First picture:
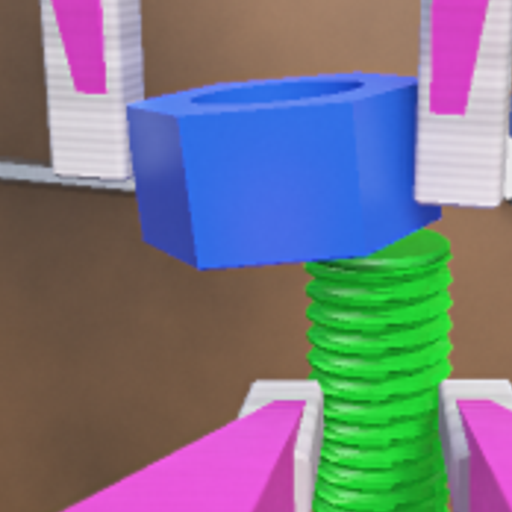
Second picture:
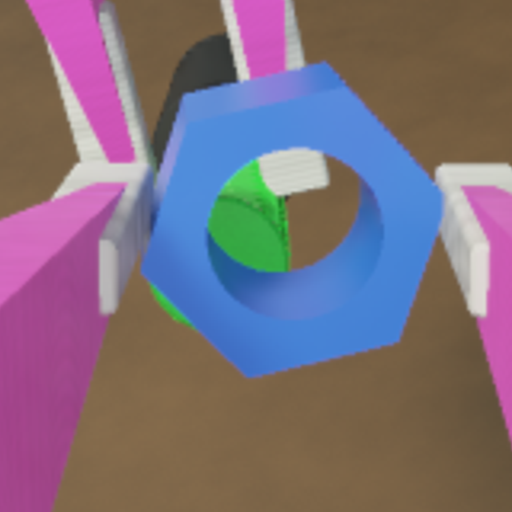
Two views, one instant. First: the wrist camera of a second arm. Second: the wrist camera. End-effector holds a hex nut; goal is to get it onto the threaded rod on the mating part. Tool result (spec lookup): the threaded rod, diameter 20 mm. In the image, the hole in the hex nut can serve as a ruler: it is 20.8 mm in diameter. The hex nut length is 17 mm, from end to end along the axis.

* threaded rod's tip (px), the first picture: (377, 241)
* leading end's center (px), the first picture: (292, 231)
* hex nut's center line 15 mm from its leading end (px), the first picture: (279, 108)
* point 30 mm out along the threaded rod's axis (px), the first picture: (375, 3)
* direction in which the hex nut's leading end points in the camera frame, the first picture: [0.08, 0.95, 0.31]
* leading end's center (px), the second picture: (281, 196)
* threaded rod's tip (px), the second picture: (217, 266)
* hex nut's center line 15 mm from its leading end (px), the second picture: (293, 230)
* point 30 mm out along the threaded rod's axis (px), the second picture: (210, 353)
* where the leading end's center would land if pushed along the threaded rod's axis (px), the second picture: (280, 188)
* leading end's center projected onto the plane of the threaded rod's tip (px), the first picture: (293, 259)
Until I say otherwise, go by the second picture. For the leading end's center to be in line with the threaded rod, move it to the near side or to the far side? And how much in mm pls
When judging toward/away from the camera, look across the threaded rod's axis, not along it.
far side, 10.8 mm
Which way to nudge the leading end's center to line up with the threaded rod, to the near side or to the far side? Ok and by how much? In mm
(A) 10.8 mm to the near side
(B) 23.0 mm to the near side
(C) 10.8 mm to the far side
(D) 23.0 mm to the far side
C
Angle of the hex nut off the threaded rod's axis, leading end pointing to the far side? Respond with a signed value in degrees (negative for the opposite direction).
-0.3
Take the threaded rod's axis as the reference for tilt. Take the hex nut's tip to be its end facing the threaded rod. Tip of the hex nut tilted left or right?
Left
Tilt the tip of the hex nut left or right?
Right
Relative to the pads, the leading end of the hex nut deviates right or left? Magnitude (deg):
left, 6.4°
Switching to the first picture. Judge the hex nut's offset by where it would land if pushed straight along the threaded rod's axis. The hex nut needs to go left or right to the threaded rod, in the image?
Right
